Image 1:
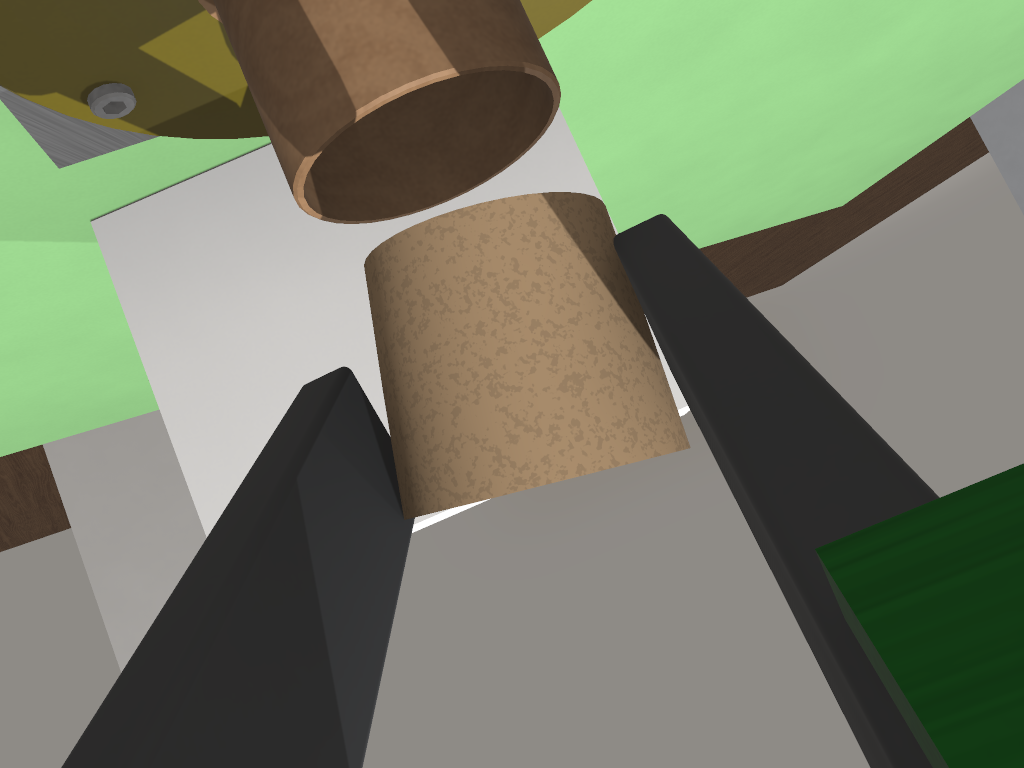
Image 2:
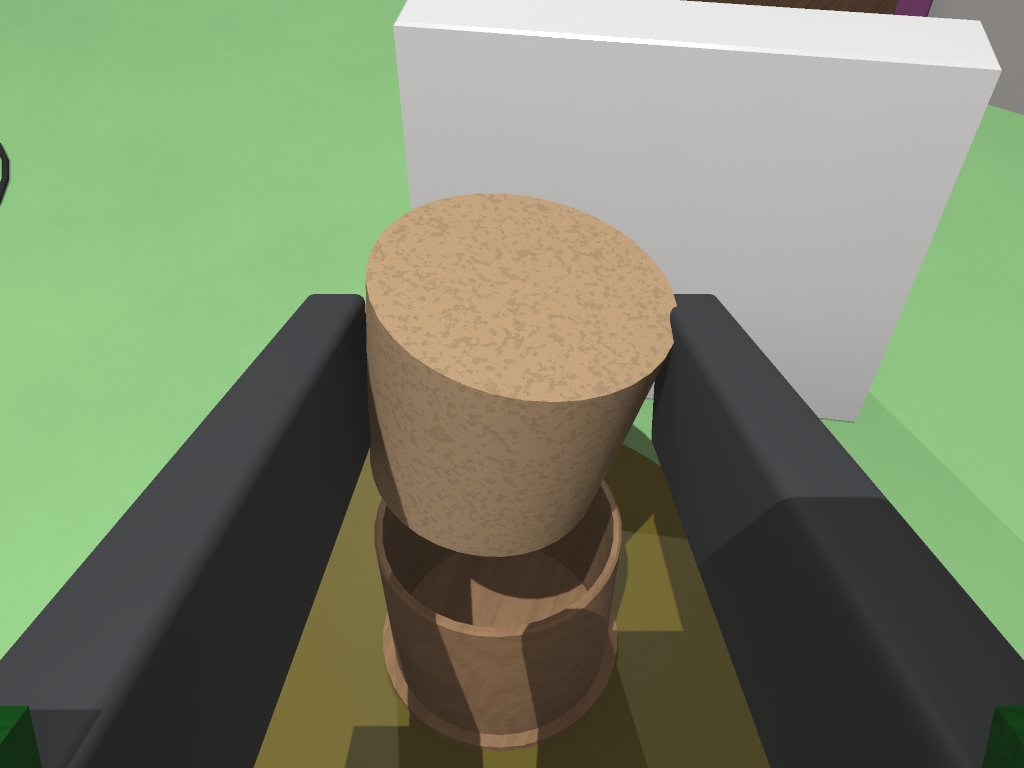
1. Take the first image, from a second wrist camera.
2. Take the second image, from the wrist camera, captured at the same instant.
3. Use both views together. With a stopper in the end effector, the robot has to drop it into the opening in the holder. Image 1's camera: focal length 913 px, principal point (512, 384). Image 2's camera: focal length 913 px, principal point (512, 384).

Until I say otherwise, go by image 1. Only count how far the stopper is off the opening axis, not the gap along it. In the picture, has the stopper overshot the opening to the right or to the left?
It has overshot to the right.

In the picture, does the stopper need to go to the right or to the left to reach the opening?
It needs to go to the left.

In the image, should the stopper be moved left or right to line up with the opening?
Left

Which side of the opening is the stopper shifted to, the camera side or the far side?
The far side, 0.8 mm.

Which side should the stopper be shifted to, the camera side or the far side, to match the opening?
The camera side, 0.8 mm.

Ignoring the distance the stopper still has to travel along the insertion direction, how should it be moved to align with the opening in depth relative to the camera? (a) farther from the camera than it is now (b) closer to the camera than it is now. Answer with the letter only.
b

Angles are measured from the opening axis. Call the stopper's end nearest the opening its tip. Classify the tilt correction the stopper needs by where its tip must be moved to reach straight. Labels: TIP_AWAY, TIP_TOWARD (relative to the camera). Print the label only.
TIP_AWAY

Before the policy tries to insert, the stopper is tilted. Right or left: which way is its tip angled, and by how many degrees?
Right, 9 degrees

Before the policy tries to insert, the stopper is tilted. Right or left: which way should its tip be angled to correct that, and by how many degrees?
Left, 9 degrees
